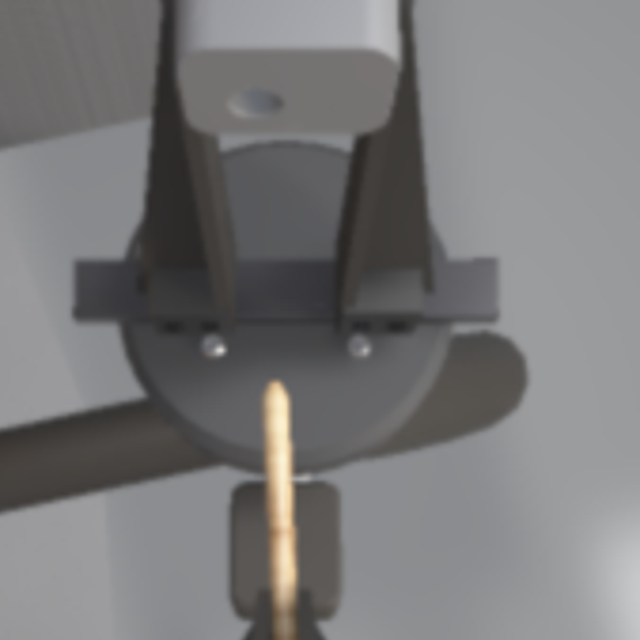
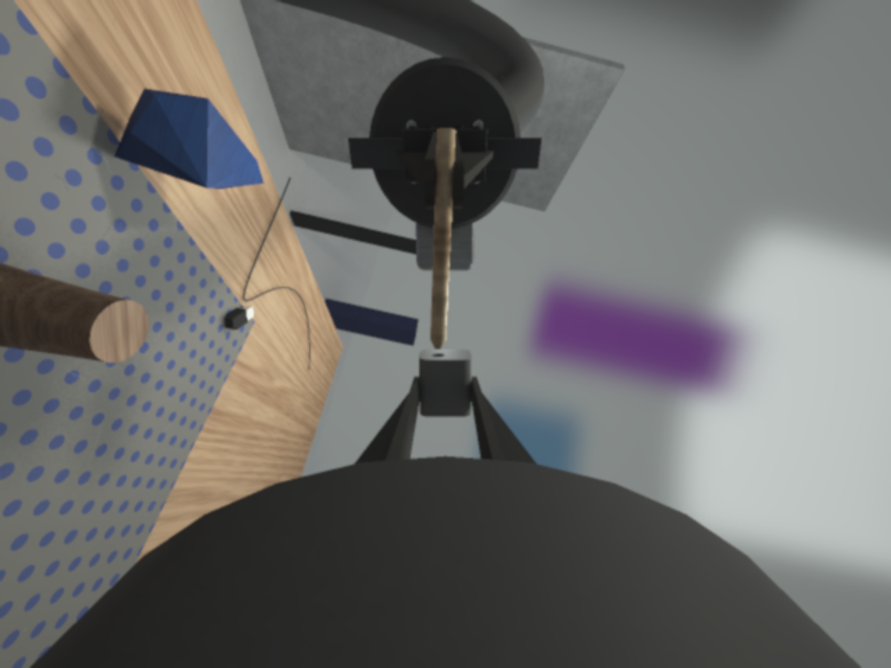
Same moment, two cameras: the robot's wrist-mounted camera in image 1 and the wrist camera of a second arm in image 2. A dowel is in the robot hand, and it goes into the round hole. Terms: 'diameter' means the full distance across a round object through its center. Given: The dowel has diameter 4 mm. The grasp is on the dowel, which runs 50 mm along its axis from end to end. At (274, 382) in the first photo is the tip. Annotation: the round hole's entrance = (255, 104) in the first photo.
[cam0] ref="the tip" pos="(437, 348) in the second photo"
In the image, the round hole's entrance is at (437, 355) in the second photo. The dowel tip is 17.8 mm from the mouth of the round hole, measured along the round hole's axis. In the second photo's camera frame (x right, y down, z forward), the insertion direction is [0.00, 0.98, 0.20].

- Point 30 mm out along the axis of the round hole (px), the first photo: (254, 371)
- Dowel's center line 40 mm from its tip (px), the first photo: (284, 621)
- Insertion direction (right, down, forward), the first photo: [0.00, -0.99, 0.15]
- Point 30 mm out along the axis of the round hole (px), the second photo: (437, 286)
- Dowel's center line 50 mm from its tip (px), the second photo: (446, 132)
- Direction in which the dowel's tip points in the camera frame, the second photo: [-0.04, 0.96, 0.27]
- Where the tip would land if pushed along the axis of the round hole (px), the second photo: (437, 412)
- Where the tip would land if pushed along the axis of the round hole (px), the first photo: (274, 281)
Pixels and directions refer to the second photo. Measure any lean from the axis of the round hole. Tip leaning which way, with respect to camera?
Away from the camera.
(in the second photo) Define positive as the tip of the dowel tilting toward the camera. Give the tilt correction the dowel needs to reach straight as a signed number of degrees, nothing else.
4
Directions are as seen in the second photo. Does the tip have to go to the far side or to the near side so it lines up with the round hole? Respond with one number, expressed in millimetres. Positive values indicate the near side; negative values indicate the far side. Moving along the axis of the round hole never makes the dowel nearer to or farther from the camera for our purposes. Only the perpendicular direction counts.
-59.4
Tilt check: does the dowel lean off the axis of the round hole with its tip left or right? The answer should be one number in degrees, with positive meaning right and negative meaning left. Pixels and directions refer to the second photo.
-2
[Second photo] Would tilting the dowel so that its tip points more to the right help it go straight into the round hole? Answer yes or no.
yes
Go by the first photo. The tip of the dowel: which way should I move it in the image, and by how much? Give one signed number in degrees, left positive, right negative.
-3°
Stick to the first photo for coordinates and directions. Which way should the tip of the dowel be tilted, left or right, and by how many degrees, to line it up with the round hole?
Right, 3 degrees
